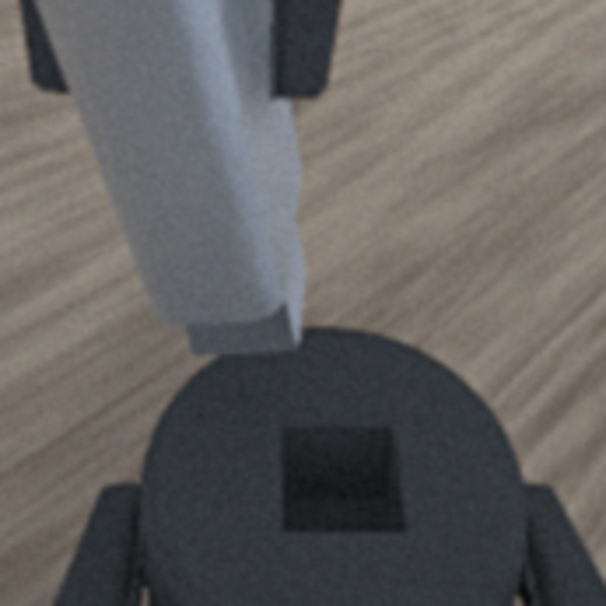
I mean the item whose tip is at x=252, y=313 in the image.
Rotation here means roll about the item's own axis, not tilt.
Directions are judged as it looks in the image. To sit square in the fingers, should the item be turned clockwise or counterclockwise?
Counterclockwise

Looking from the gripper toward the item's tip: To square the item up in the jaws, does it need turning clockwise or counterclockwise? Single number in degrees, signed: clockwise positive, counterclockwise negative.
-4

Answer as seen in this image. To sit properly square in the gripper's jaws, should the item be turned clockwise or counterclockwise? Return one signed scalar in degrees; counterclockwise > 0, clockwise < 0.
4
